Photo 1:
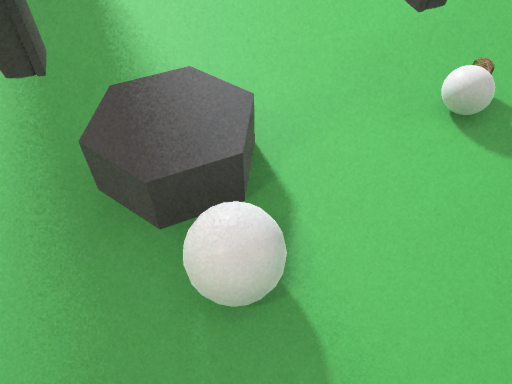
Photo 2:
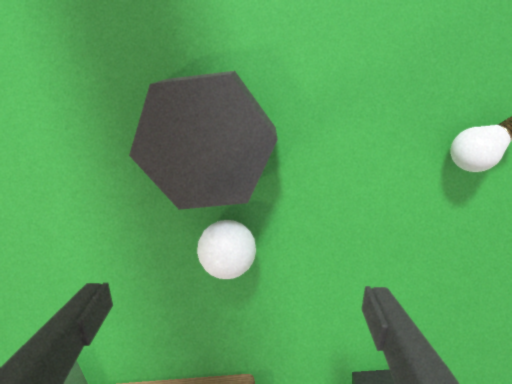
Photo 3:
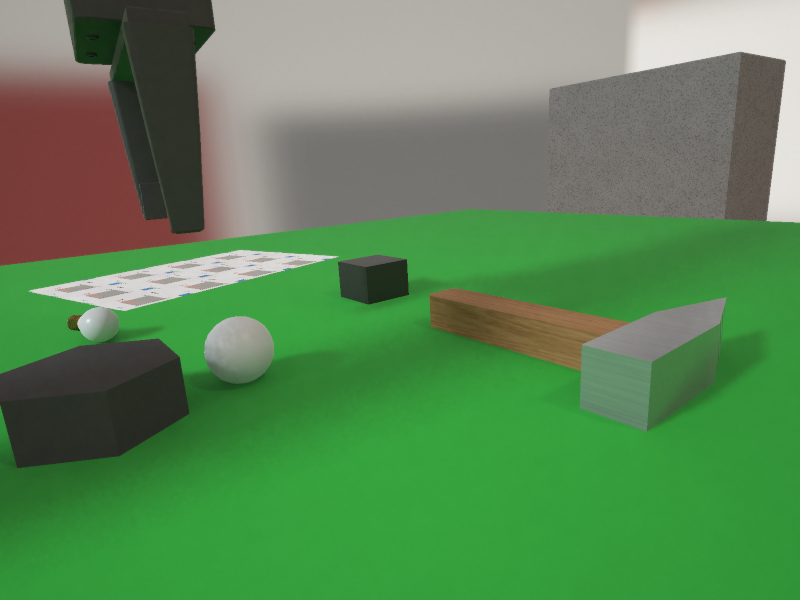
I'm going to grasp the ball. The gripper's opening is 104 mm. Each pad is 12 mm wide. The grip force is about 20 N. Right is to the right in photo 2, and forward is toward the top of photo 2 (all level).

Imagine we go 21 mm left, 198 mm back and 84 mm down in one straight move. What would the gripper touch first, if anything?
The hammer
